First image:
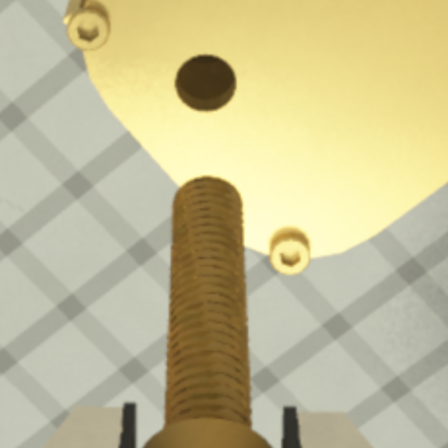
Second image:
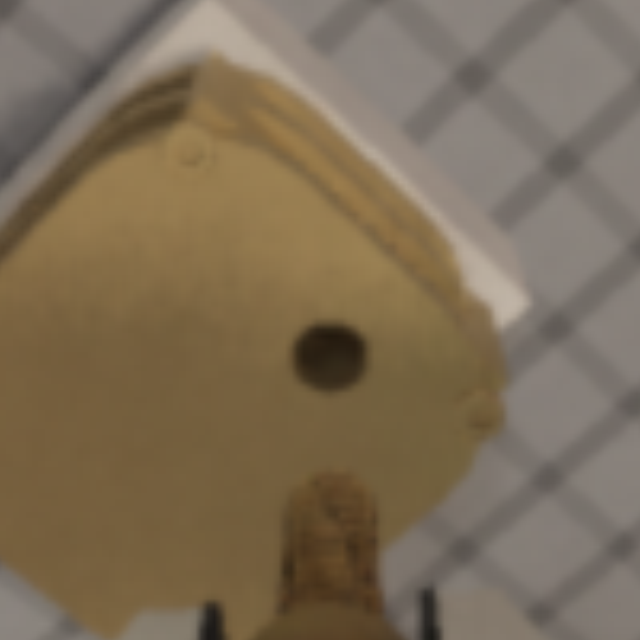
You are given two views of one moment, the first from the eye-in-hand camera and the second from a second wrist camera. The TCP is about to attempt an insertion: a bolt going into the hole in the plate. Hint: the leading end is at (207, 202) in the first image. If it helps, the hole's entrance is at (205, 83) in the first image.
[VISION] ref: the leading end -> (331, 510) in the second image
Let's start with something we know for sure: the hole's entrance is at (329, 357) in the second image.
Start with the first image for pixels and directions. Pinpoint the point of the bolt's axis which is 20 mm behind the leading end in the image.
(207, 332)

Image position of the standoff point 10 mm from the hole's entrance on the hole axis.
(206, 112)

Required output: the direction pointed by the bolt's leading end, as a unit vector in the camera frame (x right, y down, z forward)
[0.03, -0.47, 0.88]

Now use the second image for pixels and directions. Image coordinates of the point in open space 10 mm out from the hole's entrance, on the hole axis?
(330, 399)

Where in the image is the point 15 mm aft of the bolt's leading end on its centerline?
(330, 572)

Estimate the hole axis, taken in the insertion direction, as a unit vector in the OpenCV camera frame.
[0.00, -0.51, 0.86]

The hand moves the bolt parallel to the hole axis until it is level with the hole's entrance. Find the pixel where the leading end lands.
(329, 349)

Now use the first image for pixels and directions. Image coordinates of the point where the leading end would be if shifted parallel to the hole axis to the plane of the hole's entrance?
(205, 90)

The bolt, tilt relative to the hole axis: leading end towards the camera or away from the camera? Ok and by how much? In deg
12° towards

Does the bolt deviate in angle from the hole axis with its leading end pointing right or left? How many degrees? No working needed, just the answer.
1° right

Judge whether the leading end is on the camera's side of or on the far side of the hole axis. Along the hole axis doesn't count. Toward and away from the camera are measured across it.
far side
